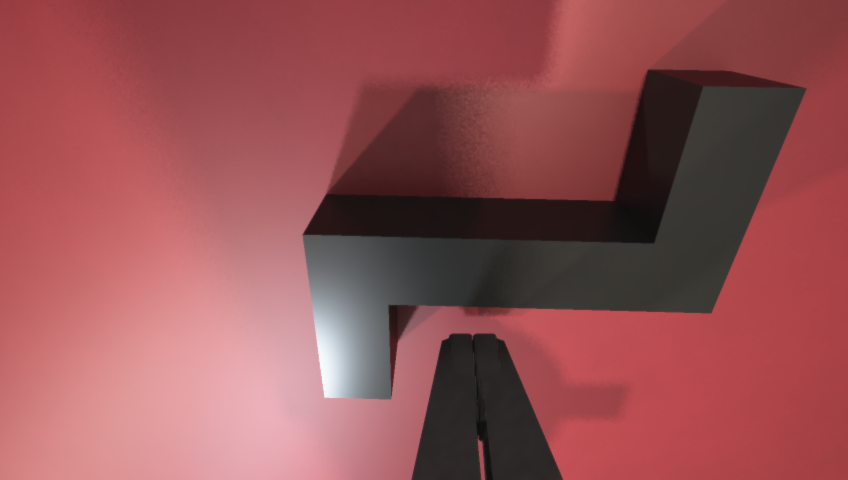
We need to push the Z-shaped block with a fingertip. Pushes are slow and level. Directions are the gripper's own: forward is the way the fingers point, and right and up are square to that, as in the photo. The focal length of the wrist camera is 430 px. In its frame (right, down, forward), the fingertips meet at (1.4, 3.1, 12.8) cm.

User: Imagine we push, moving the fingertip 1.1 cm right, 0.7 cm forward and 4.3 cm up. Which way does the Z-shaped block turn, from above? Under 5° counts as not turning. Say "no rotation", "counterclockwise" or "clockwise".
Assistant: no rotation

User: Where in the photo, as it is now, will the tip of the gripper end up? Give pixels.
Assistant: (523, 211)

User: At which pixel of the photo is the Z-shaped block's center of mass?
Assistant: (507, 250)

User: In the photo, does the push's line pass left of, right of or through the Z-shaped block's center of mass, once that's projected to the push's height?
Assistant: Through it

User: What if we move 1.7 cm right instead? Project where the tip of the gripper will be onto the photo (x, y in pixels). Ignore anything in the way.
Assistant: (527, 344)

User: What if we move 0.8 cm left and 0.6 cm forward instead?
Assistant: (445, 329)

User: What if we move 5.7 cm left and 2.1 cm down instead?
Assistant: (297, 384)

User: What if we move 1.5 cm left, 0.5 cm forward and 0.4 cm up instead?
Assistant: (423, 324)

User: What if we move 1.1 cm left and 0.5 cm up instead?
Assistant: (436, 333)
